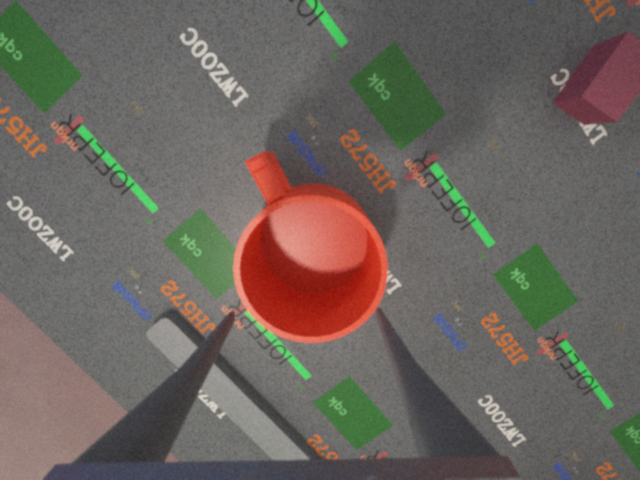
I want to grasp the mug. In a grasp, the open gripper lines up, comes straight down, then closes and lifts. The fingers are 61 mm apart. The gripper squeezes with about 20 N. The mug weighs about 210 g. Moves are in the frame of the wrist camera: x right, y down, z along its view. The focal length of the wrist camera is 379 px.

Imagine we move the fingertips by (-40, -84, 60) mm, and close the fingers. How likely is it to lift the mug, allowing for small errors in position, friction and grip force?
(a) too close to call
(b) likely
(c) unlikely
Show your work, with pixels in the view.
Open fingertips: (189, 153) and (292, 149)
Their height above the table: 50 mm
Way in: clear.
The fingers overlap it by 12 mm from their tips.
They only catch its edge, so the first finger pushes it aside.
Answer: c

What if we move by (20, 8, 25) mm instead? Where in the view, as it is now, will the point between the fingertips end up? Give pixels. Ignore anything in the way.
(348, 320)

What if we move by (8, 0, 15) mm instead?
(323, 308)
